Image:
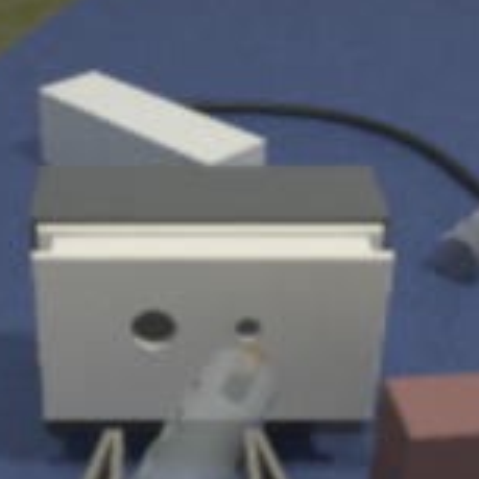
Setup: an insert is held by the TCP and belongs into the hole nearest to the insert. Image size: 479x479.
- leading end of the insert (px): (254, 355)
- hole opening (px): (248, 329)
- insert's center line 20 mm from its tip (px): (225, 406)
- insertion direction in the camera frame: [0.00, -0.51, 0.86]
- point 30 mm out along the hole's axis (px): (259, 418)
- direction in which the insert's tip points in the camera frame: [0.35, -0.40, 0.85]
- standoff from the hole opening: 14.5 mm
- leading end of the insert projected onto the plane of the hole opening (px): (249, 316)
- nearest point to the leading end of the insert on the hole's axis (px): (253, 369)
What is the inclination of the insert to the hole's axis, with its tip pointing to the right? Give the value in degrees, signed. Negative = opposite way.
19
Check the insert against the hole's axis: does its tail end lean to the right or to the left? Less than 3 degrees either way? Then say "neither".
left
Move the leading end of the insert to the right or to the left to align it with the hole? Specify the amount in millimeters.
0.6 mm left
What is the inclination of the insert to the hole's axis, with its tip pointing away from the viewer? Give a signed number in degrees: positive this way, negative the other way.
9
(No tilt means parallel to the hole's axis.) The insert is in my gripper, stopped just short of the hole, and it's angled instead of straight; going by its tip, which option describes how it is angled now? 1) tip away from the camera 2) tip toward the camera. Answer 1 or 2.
1
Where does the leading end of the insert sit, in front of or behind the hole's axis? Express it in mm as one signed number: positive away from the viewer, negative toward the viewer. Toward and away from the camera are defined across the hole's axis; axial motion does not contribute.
-3.5
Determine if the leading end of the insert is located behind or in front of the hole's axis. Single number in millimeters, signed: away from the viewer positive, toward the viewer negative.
-3.5
